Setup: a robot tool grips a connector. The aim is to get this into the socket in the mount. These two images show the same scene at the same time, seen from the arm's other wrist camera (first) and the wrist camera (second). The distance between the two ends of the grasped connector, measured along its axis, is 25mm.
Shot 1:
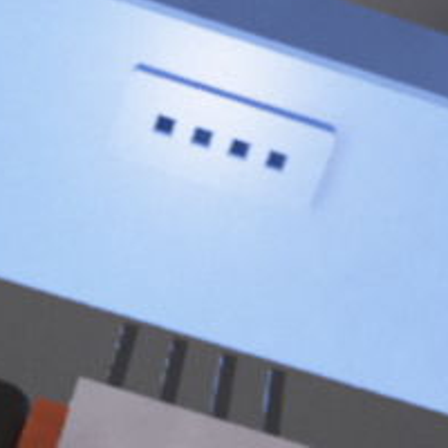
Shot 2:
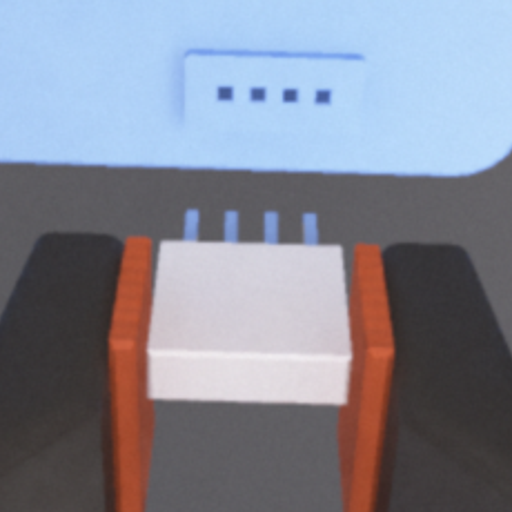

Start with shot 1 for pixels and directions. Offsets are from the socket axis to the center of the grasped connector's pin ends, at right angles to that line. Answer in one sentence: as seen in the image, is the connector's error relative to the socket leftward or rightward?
Its error is rightward.
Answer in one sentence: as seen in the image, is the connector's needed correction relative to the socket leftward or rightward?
Its needed correction is leftward.
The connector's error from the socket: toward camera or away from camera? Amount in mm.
Away from camera, 0.8 mm.
